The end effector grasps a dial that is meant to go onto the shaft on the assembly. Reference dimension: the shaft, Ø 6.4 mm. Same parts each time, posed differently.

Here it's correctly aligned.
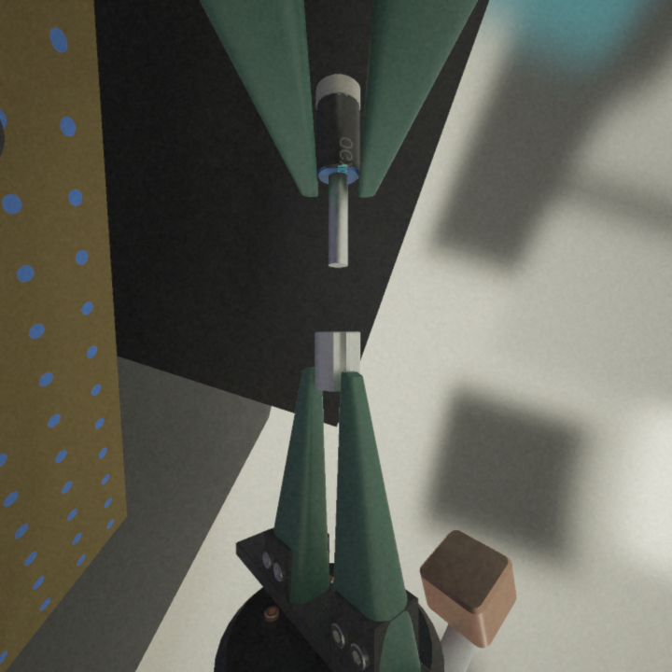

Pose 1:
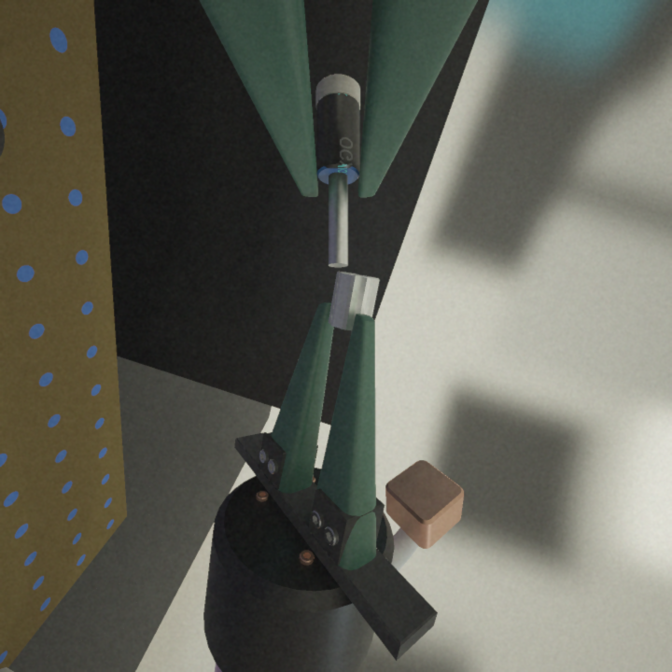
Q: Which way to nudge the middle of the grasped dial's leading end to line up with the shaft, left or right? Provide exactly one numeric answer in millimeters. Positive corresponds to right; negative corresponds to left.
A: -7

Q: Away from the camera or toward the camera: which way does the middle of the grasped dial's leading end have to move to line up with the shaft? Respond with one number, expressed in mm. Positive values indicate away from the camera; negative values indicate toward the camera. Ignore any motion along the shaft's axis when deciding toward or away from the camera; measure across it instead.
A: -6

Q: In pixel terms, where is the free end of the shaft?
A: (338, 265)

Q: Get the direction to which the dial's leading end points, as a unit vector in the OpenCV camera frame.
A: [0.18, -0.96, -0.21]

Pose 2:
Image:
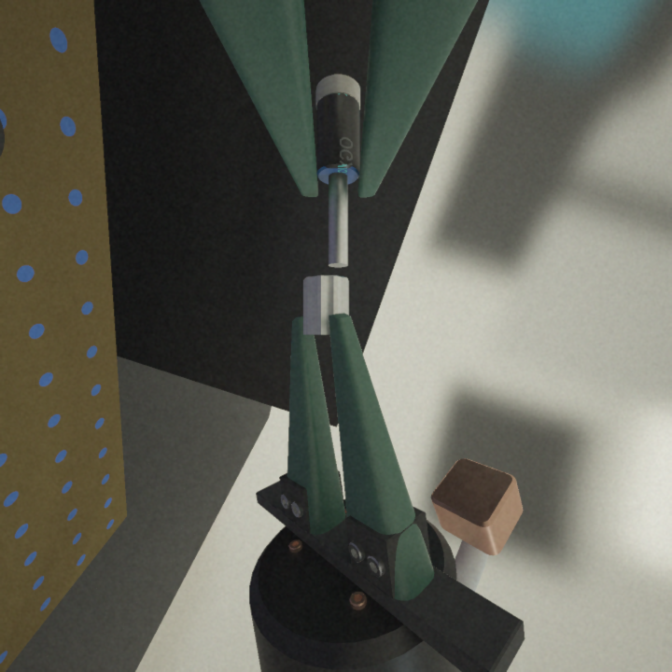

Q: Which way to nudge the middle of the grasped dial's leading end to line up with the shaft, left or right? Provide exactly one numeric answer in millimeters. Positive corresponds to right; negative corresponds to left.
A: 4

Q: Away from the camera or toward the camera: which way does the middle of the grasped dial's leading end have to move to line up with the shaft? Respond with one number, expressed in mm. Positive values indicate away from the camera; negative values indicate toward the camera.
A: -1

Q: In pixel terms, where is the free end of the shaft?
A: (338, 265)

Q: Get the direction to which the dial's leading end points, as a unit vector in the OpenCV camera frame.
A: [0.00, -1.00, 0.00]

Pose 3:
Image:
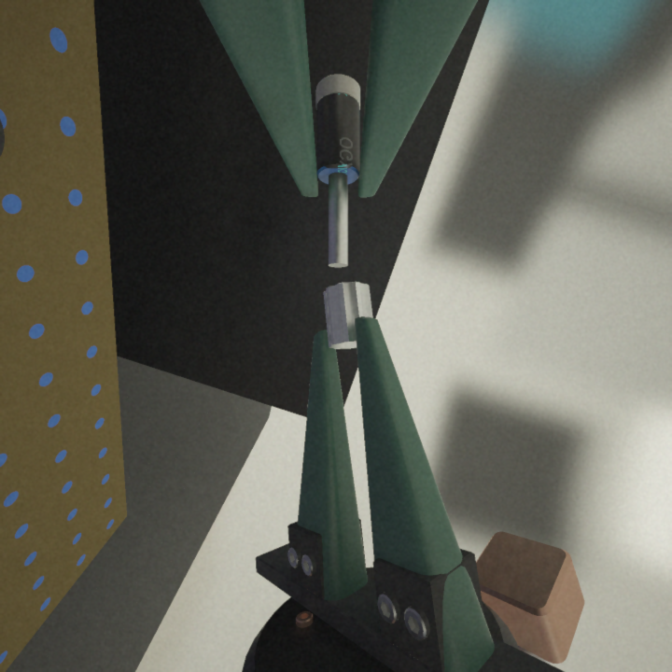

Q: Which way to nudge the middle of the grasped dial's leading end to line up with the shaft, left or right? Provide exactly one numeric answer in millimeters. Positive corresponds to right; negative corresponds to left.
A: -3

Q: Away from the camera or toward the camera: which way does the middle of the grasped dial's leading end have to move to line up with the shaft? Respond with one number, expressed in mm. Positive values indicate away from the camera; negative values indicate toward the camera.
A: 1

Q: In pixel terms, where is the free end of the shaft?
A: (338, 265)

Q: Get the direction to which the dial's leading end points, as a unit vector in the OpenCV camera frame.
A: [-0.10, -0.98, 0.17]

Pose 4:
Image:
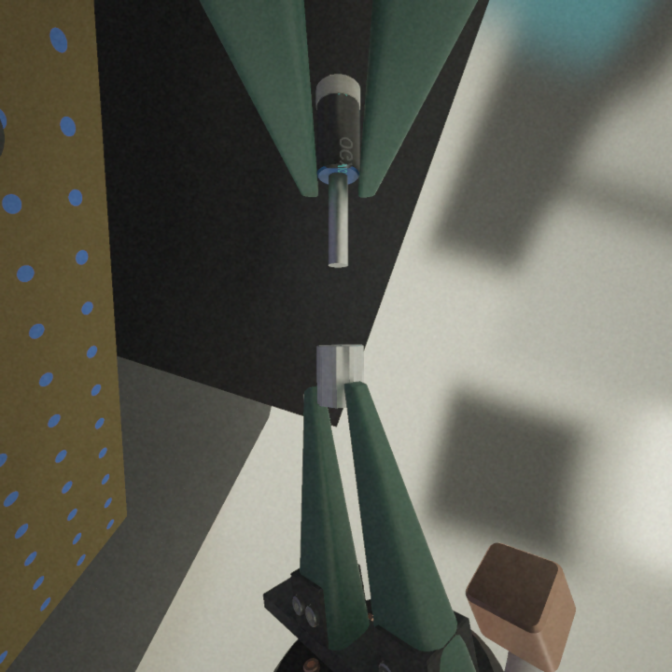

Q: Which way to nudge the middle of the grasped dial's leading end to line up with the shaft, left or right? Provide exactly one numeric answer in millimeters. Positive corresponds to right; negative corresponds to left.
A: -1

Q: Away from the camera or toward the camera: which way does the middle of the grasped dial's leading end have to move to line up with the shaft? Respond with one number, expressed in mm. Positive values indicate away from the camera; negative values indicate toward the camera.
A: 4

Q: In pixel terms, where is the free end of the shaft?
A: (338, 265)

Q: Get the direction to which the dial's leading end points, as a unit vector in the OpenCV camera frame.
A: [-0.01, -1.00, 0.01]

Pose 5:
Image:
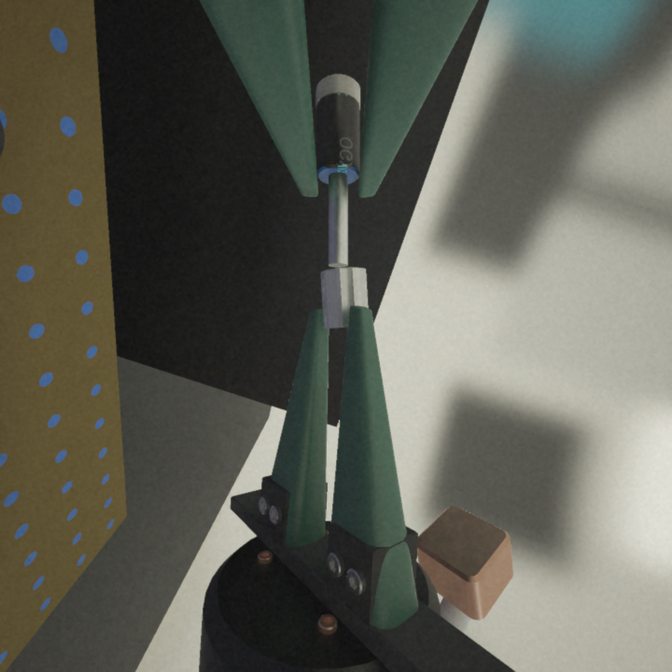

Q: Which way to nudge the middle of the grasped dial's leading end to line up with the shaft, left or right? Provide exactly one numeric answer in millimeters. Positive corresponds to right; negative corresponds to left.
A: -2

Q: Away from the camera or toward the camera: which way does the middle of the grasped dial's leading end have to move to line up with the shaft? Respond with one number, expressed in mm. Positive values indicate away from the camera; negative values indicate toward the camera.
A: 0

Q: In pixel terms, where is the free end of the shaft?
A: (338, 265)

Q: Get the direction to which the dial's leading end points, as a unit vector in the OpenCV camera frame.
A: [-0.06, -1.00, -0.04]

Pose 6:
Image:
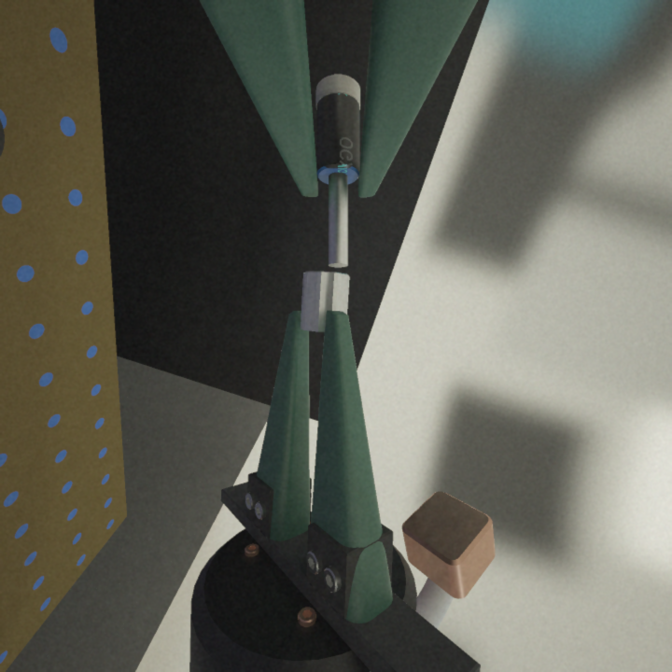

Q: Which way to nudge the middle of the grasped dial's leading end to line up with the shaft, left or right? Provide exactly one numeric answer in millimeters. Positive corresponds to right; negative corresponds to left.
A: 4

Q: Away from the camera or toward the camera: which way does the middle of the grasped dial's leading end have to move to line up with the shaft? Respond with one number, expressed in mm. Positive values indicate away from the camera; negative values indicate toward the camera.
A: 2

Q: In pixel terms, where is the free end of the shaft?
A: (338, 265)

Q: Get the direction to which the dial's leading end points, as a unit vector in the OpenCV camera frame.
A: [0.06, -0.99, -0.08]

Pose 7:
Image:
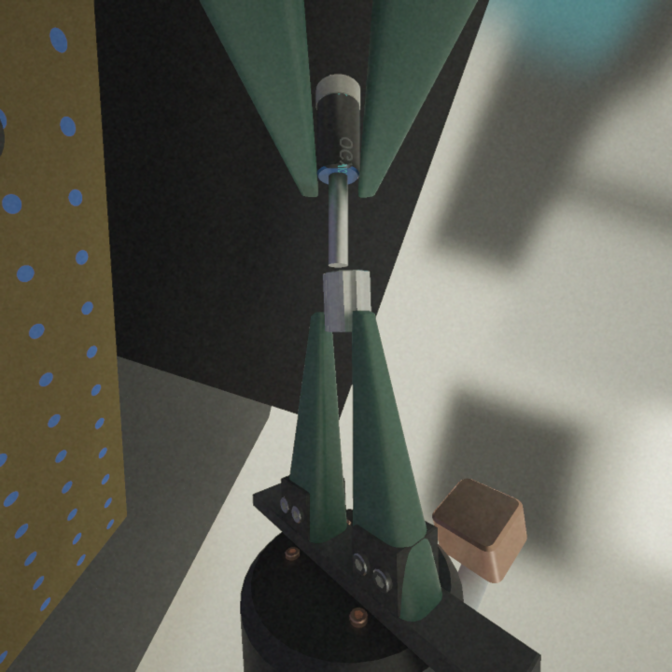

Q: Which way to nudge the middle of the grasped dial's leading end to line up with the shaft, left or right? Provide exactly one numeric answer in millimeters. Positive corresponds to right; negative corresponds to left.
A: -3

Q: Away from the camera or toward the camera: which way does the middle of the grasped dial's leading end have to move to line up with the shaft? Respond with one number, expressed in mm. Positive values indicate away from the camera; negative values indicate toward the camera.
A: 3

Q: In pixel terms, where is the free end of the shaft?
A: (338, 265)

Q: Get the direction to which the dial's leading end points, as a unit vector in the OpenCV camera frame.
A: [-0.04, -1.00, -0.07]
